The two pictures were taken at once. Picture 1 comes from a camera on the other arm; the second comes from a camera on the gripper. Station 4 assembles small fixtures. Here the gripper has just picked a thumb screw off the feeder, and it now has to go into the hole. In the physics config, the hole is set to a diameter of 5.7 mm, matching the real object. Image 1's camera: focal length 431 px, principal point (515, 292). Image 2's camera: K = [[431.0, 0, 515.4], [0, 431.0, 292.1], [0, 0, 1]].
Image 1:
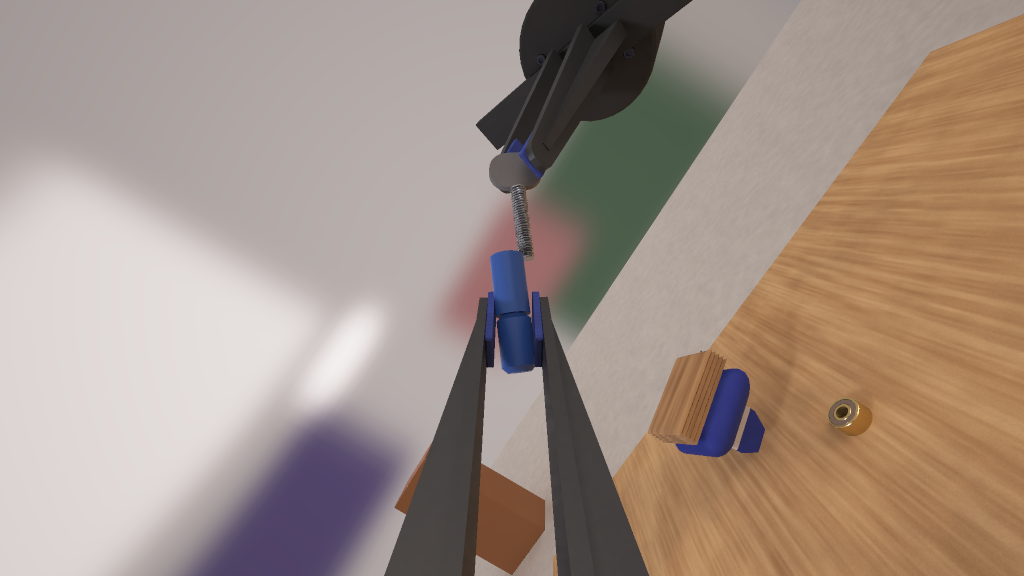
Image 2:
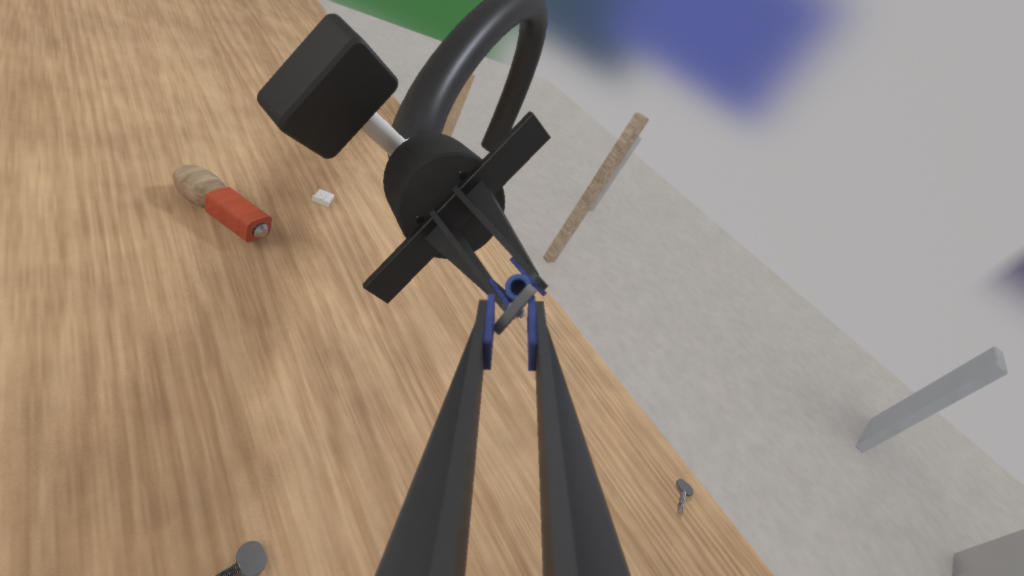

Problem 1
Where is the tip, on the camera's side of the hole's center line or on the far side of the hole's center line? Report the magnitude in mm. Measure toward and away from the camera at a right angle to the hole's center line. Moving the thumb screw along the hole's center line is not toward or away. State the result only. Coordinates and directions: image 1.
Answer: far side, 6.0 mm
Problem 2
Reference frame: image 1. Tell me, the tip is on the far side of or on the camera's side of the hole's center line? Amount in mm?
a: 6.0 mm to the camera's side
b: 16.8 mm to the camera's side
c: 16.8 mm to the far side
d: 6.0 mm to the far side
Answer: d
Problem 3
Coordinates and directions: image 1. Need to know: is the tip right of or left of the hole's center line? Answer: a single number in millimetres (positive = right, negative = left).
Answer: +5.8
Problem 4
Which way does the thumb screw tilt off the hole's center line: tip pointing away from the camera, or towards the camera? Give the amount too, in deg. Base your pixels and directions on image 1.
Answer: 0 degrees
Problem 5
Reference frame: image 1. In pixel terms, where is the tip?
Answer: (526, 259)
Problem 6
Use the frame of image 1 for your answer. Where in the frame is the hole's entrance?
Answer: (506, 255)
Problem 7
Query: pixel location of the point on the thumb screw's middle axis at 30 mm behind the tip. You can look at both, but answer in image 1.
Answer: (515, 168)
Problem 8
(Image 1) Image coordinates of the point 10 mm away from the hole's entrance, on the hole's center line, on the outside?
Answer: (502, 223)
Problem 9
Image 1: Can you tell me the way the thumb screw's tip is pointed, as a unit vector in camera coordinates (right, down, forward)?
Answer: [0.11, 0.97, -0.23]
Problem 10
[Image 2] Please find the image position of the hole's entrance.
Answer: (518, 287)
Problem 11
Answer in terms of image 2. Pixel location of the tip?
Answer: (517, 310)
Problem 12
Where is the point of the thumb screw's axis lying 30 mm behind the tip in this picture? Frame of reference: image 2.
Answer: (514, 309)
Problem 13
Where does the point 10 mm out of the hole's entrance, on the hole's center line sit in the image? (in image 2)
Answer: (517, 285)
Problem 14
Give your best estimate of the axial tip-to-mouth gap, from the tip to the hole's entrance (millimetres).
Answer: 0.2 mm
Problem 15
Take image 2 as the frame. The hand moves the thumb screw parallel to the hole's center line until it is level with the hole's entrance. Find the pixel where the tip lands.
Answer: (517, 310)
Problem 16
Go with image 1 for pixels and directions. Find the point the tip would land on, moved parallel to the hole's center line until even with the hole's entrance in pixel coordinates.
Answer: (526, 259)
